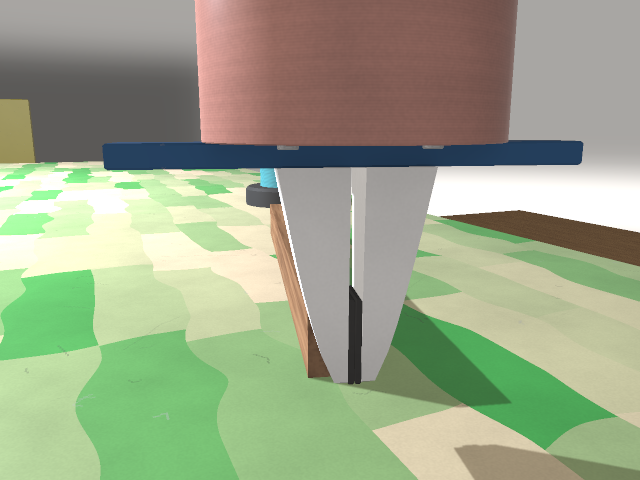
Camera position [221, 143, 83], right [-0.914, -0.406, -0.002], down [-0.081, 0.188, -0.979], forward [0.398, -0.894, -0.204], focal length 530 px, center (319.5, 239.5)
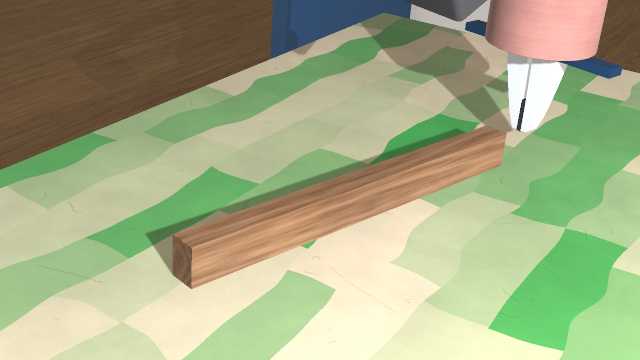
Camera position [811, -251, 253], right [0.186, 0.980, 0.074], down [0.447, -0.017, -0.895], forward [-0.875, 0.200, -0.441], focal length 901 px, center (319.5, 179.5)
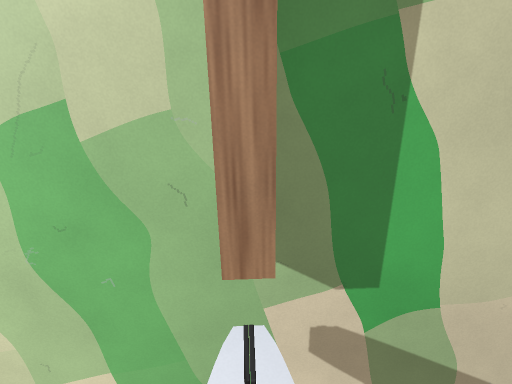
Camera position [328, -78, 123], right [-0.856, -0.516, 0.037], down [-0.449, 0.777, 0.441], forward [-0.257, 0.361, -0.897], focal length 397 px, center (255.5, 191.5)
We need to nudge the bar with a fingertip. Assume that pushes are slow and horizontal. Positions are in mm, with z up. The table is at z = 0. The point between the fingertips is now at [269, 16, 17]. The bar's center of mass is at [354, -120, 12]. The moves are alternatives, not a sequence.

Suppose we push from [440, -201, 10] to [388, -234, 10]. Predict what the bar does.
It slides, and turns clockwise by about 15° (seen from above).

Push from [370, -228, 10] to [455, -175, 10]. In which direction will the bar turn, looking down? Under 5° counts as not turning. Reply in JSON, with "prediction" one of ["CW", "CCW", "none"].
{"prediction": "CCW"}

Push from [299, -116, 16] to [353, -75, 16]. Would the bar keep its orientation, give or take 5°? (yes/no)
no

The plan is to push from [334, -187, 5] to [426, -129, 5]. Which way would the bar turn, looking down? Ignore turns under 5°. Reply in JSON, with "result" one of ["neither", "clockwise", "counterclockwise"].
{"result": "counterclockwise"}

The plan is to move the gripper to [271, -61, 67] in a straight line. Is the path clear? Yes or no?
Yes

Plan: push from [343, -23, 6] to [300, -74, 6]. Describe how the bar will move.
It slides, and turns counterclockwise by about 15° (seen from above).
